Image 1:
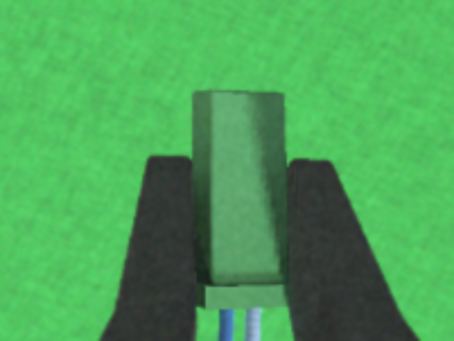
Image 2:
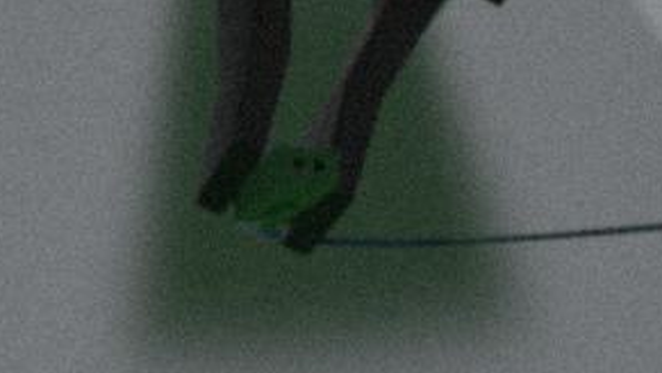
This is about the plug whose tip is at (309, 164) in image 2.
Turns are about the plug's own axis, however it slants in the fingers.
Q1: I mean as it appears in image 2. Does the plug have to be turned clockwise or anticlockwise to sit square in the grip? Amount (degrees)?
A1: Clockwise, 23°
